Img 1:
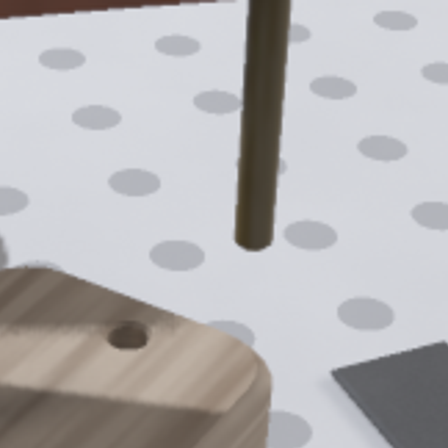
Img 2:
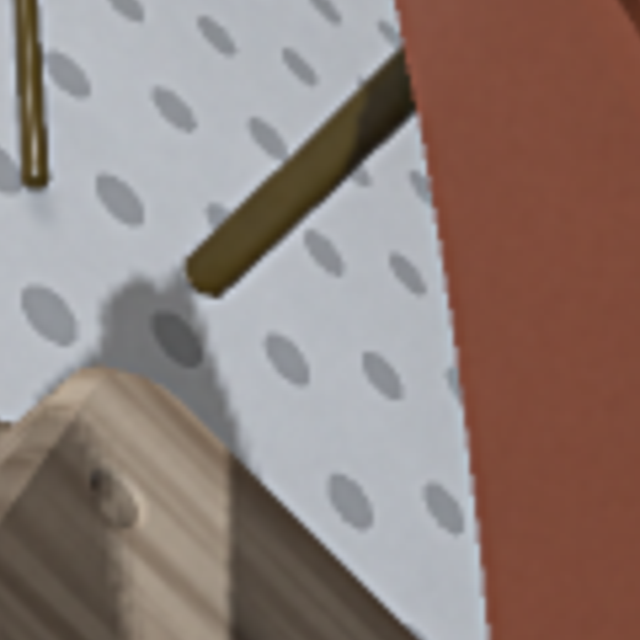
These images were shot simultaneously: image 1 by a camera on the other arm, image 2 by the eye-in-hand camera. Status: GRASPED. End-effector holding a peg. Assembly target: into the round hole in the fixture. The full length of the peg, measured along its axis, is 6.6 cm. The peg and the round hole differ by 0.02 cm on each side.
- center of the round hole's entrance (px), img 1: (127, 335)
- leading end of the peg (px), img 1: (253, 245)
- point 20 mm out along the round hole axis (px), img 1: (129, 166)
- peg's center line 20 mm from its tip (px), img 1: (266, 53)
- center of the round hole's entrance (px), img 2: (119, 498)
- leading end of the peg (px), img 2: (198, 281)
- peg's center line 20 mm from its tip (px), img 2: (379, 107)
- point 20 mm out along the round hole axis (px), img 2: (314, 346)
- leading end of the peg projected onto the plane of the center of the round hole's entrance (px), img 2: (101, 364)
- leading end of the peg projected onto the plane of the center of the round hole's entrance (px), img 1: (246, 336)
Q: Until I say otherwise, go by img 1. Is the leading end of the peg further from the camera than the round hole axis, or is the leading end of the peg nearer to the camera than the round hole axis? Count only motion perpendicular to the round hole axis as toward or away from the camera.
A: further
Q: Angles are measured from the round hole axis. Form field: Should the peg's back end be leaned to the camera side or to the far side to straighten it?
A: The back end should be leaned 3° to the camera side.
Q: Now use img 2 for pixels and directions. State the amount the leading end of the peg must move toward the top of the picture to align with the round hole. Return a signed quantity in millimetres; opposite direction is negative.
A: -8.8
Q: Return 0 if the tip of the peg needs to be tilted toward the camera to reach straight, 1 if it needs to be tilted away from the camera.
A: 0
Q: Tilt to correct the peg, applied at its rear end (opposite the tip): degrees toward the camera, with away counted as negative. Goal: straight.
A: -2°
